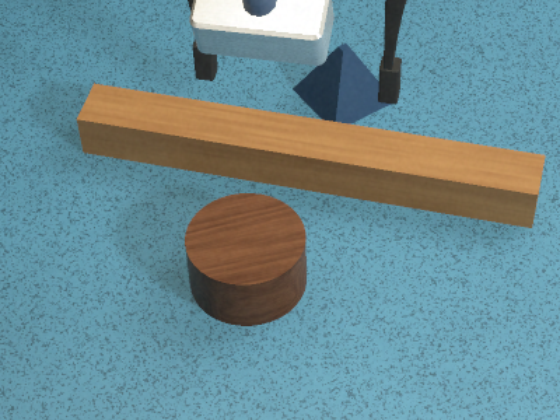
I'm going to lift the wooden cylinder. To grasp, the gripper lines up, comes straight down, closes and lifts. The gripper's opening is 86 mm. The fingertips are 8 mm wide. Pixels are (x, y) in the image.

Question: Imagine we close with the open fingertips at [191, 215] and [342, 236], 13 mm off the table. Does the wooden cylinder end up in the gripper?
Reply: No.
